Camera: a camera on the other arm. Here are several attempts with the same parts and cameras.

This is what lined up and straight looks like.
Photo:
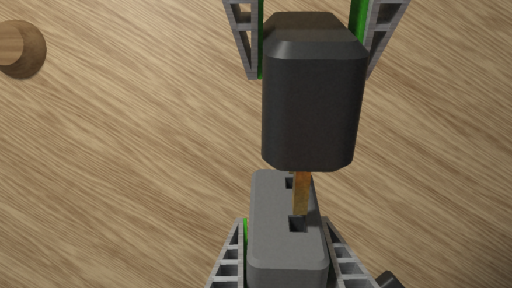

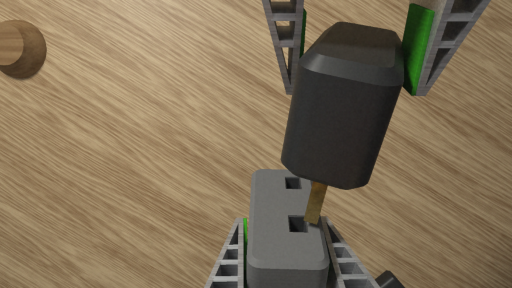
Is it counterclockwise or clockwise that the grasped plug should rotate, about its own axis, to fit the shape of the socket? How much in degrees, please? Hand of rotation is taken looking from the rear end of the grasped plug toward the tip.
18 degrees counterclockwise
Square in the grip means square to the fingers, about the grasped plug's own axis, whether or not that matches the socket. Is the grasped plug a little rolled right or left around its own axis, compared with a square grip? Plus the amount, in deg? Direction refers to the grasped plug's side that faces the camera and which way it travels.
18 degrees left
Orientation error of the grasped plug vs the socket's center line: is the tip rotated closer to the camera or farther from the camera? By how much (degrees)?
1 degree farther
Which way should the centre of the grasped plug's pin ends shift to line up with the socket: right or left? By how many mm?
7.3 mm left
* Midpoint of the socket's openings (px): (295, 201)
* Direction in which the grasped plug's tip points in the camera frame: [-0.10, 0.84, 0.53]

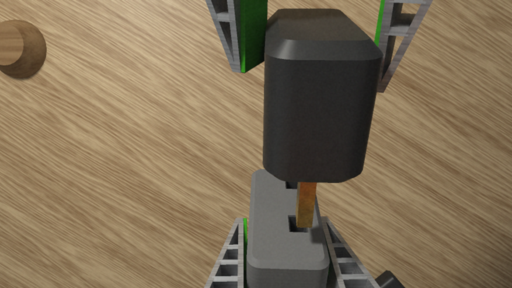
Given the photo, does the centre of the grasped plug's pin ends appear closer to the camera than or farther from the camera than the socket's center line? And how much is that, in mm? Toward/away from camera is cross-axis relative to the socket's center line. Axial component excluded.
7.4 mm closer
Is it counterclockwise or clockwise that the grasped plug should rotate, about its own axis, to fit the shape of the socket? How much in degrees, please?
1 degree counterclockwise
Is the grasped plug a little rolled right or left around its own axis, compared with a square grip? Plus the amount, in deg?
23 degrees right
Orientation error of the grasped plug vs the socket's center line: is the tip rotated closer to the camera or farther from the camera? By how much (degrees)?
0 degrees
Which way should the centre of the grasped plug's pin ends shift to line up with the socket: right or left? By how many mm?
1.5 mm left
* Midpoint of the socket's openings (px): (295, 201)
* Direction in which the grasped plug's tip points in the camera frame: [0.01, 0.87, 0.50]

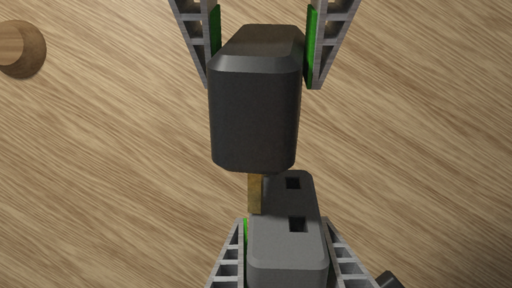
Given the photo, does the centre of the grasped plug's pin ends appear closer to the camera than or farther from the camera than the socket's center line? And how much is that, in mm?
5.2 mm farther
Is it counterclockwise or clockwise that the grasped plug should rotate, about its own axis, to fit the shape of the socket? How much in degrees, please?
7 degrees counterclockwise
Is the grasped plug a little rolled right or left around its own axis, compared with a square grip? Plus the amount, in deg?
7 degrees left
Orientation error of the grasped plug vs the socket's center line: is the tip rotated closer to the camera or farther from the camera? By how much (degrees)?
0 degrees
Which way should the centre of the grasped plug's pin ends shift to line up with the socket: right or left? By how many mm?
11.8 mm right
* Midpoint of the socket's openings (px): (295, 201)
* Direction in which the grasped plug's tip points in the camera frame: [0.01, 0.87, 0.50]
